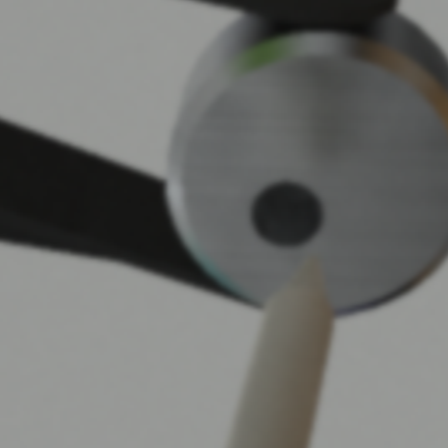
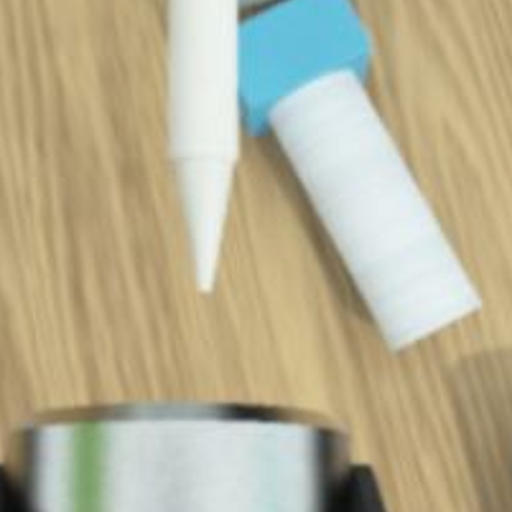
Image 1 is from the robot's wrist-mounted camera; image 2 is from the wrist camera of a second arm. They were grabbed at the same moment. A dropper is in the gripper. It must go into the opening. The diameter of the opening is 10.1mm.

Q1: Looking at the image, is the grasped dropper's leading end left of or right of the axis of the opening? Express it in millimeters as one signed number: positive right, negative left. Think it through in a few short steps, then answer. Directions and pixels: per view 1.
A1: Tip at (313, 260), opening at (286, 214)
Gap along the axis ≈ 16.2 mm
Pushed straight in, it lands at (316, 210)
Its miss has a component of 29.0 px right
Scale that way ≈ 7.28 px/mm
Offset = 29.0 / 7.28 = 4.0 mm
So: 4.0
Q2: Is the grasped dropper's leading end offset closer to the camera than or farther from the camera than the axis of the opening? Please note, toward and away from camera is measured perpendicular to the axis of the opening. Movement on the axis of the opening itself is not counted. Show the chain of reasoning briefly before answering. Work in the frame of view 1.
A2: View 1: tip at (313, 260), opening at (286, 214)
View 2: tip at (204, 291), opening at (213, 415)
Let g be the gap along the axis, d the offset away from view 1's camera, and s the offset to the right in view 1
s ≈ 4.0 mm
In view 1 it looks 5.6 mm out along the axis: 0.4 g + 0.91 d - 0.02 s = 5.6
In view 2 it looks 15.7 mm out along the axis: 1.0 g - 0.1 s = 15.7
Solving: g = 16.1 mm, d = -0.8 mm
So: closer
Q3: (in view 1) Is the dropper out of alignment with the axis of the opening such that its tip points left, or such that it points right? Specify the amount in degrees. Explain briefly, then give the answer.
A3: Tip at (313, 260)
30 mm back along its center line: (286, 368)
If it were straight, that would be at (307, 369)
The difference has a component of 20.6 px left
At about 8.69 px/mm, that's 20.6 / 8.69 = 2.4 mm
Its tail end leans asin(2.4 / 30) = 5° that way, so its tip points right
So: right, 5 degrees
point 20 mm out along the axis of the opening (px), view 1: (281, 277)
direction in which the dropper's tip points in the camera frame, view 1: [0.15, -0.40, 0.90]
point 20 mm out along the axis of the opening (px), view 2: (212, 254)
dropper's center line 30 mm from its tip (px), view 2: (203, 62)
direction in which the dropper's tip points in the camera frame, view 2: [0.00, 0.99, -0.16]
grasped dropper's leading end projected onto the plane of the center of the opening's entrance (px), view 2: (205, 418)
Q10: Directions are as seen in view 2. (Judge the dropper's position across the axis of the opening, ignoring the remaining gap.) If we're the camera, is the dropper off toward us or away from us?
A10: away from us
